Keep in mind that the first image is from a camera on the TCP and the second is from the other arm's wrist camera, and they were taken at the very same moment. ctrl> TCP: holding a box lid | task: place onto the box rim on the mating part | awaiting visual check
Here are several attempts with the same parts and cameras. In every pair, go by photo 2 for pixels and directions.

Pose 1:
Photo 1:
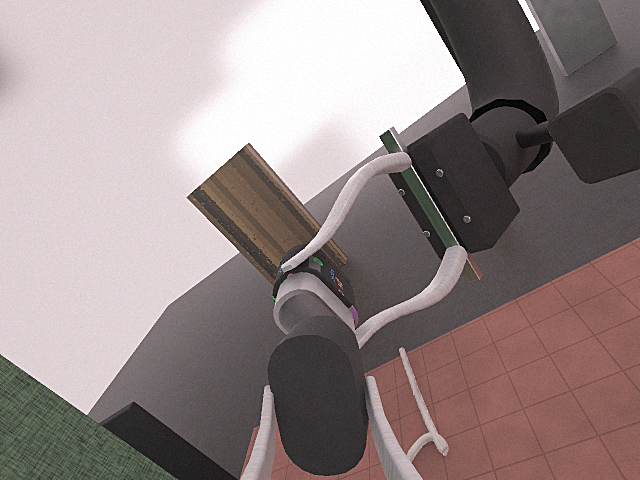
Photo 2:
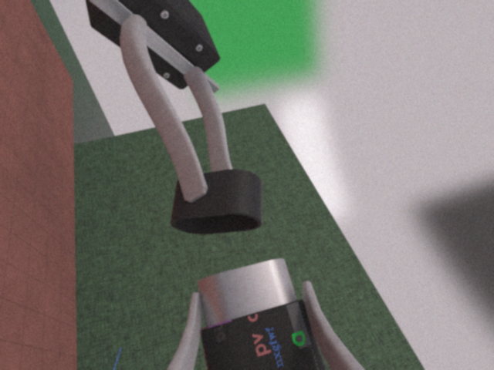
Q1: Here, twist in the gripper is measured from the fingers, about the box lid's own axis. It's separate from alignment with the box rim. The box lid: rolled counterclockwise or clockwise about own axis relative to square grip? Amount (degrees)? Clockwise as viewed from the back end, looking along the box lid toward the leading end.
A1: 7 degrees counterclockwise

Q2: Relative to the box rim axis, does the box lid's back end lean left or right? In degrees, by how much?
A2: 17 degrees right

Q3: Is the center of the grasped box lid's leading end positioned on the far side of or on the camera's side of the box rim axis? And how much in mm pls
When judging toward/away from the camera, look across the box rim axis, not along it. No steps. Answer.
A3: 0.8 mm to the camera's side

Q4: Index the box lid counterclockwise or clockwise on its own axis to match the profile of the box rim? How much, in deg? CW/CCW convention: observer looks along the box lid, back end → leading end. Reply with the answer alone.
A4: 29 degrees counterclockwise

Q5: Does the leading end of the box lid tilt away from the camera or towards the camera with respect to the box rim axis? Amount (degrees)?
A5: 2 degrees towards

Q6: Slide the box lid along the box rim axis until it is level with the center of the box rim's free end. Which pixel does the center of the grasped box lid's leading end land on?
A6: (227, 275)

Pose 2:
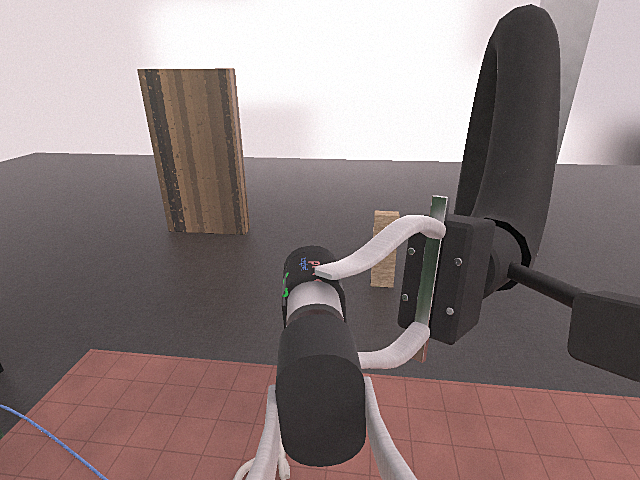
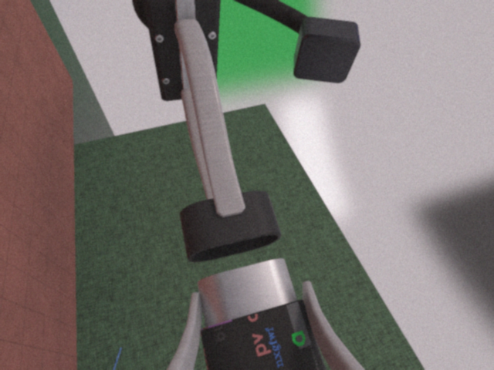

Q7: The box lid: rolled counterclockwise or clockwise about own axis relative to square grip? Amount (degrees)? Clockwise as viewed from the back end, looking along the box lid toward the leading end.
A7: 0 degrees

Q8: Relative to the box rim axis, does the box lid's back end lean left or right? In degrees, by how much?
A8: 0 degrees

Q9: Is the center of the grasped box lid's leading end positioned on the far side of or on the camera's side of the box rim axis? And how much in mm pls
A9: 0.0 mm

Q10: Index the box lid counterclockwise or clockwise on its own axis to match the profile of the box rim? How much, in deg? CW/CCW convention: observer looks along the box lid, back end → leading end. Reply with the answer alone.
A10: 0 degrees

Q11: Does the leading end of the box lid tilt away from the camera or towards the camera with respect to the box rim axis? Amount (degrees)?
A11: 0 degrees

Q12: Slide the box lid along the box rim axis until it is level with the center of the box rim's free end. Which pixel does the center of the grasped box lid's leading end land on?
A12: (241, 271)

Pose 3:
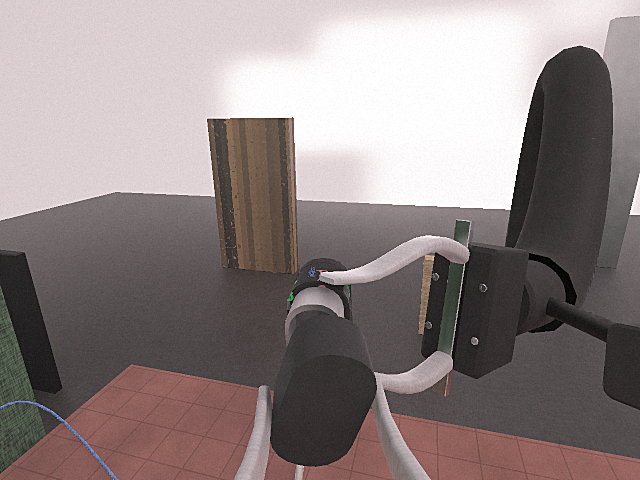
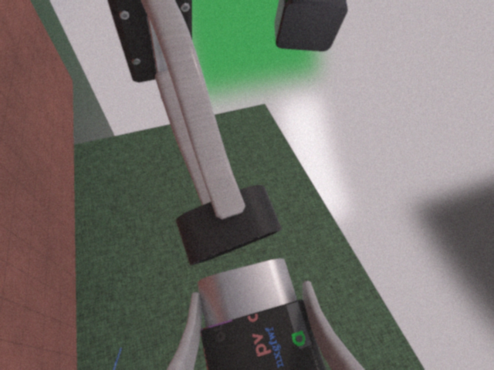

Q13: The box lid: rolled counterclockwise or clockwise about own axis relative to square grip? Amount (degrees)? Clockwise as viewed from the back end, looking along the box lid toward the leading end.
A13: 22 degrees clockwise

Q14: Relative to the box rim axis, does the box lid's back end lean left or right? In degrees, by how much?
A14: 6 degrees left

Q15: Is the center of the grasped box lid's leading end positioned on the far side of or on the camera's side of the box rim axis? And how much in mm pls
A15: 2.5 mm to the camera's side

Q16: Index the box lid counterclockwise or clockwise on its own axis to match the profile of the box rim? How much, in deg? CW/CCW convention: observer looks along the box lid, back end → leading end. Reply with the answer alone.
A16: 22 degrees counterclockwise

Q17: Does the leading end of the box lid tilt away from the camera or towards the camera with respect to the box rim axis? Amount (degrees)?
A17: 9 degrees away

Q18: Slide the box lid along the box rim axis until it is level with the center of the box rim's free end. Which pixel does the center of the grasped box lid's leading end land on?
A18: (242, 270)

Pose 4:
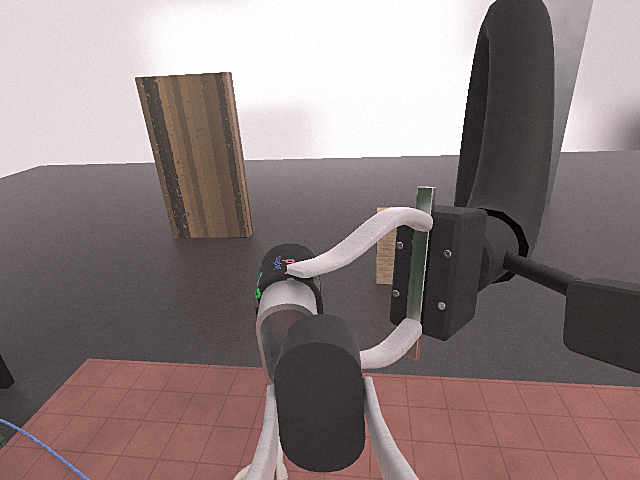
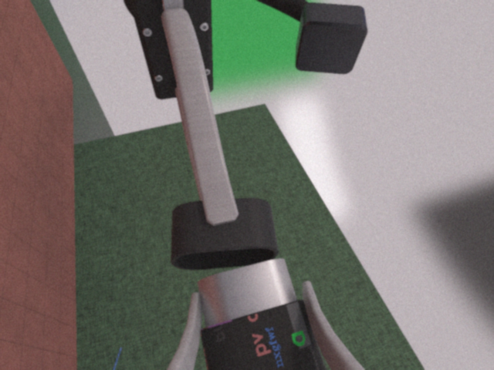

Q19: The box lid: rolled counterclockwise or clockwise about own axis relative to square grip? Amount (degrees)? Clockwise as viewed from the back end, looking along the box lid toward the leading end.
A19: 0 degrees

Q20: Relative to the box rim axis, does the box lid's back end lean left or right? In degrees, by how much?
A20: 9 degrees right

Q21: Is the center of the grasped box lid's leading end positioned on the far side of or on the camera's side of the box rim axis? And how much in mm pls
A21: 12.3 mm to the camera's side

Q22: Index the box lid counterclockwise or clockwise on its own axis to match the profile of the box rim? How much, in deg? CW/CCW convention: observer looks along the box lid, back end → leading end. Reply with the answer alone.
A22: 3 degrees counterclockwise

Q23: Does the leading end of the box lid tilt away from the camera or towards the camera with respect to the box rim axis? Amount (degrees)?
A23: 6 degrees towards

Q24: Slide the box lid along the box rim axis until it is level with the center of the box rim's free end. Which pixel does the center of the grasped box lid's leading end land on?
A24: (228, 270)

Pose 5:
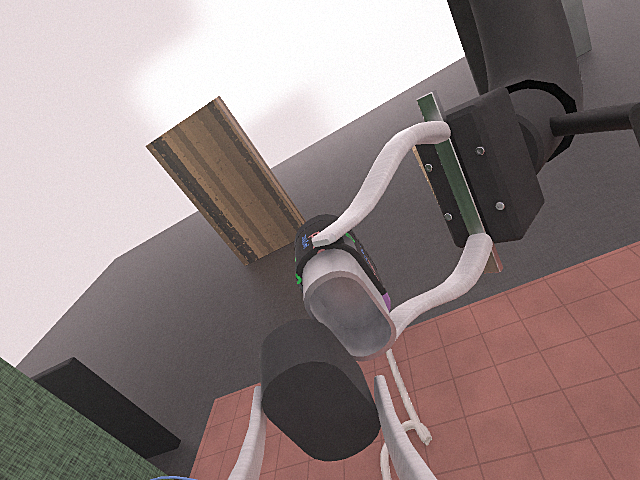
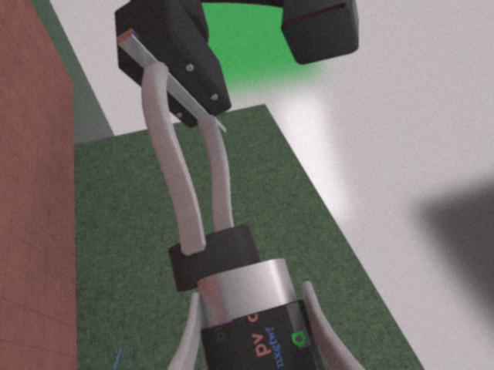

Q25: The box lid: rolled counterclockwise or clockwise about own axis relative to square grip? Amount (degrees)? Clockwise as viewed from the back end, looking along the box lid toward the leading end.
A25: 29 degrees counterclockwise

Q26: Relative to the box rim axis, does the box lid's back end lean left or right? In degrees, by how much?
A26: 3 degrees left

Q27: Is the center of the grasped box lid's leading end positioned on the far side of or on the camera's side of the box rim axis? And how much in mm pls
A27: 21.6 mm to the far side

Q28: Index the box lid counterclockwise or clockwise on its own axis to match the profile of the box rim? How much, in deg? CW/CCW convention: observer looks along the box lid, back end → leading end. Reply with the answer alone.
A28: 1 degree counterclockwise

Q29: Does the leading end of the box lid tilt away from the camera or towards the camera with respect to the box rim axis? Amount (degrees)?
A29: 5 degrees away

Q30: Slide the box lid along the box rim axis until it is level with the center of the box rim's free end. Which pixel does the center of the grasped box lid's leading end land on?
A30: (222, 282)

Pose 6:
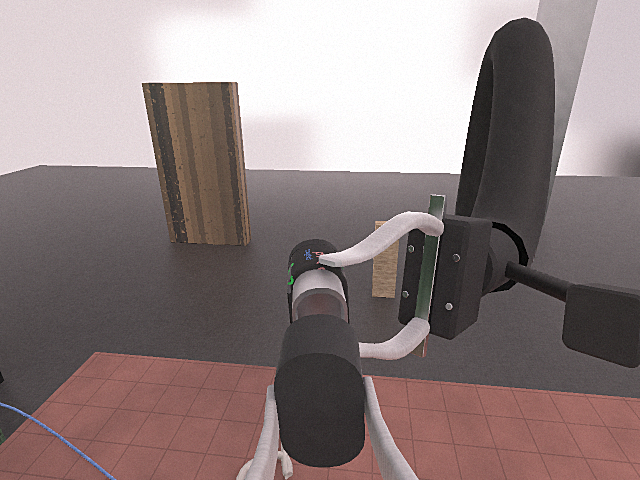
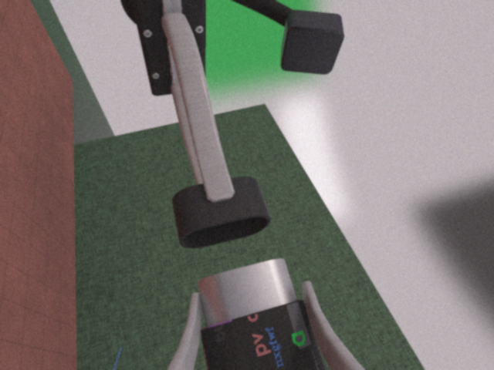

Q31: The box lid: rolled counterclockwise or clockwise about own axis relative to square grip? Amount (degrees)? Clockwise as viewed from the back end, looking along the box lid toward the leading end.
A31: 0 degrees

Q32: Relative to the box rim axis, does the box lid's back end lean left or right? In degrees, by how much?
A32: 1 degree left

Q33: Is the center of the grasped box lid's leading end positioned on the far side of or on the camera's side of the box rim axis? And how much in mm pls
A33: 0.6 mm to the far side

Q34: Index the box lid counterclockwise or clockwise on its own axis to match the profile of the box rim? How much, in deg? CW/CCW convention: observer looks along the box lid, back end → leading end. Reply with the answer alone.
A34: 0 degrees

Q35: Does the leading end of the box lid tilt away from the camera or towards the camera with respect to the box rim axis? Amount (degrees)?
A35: 5 degrees towards

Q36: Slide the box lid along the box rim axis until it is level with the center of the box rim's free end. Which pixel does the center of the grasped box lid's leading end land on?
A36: (236, 273)
